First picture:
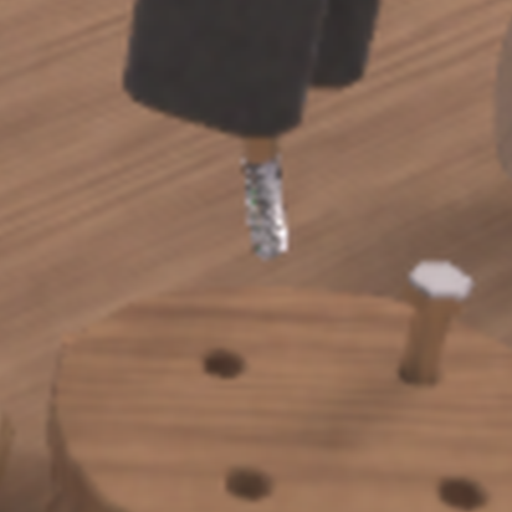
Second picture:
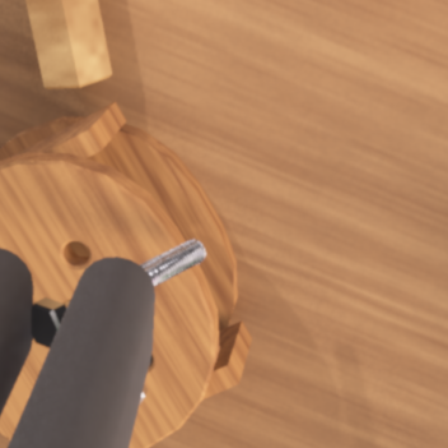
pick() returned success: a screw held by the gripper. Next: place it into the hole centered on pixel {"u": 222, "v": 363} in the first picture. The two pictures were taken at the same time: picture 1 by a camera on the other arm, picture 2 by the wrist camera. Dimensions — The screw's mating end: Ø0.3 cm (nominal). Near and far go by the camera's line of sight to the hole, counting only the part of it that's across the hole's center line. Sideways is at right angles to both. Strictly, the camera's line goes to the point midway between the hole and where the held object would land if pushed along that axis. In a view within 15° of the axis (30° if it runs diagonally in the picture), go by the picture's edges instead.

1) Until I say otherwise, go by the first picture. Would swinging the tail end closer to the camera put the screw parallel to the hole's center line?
No

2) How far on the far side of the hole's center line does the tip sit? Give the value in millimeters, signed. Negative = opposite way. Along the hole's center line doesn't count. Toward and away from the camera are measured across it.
15.7

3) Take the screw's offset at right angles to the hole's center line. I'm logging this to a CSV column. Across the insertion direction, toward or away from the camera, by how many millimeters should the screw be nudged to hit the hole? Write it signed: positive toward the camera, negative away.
15.7

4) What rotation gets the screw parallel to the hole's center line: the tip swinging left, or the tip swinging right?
Left

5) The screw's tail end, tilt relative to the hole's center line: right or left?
Left
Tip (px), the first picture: [268, 245]
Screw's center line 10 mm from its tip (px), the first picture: [263, 181]
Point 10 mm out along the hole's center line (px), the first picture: [238, 263]
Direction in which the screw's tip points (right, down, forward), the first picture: [0.25, 0.54, 0.80]
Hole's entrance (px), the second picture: [75, 254]
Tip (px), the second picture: [196, 250]
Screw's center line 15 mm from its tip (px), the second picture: [114, 291]
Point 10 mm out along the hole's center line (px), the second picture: [52, 287]
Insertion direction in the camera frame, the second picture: [0.17, -0.34, 0.92]
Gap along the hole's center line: 2.3 mm
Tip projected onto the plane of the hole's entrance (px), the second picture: [199, 243]
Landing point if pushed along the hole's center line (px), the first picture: [264, 267]

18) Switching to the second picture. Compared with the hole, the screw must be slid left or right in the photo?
Left

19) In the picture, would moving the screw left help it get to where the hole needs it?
Yes
